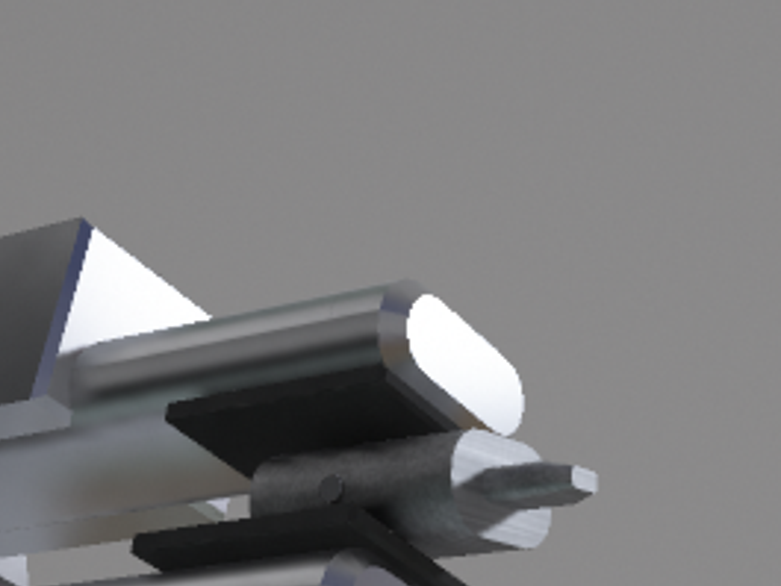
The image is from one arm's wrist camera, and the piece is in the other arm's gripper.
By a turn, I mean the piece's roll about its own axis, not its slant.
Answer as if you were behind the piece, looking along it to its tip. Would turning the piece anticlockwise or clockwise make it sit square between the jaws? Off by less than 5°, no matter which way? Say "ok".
anticlockwise

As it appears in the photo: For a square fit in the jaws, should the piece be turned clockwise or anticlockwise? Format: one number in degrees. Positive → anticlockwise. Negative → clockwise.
-17.0
